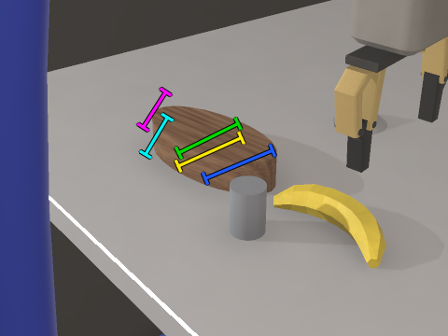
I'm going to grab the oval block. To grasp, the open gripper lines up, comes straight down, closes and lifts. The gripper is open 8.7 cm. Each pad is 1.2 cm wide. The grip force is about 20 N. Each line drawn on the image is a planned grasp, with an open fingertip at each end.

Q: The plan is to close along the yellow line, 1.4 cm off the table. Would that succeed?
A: Yes
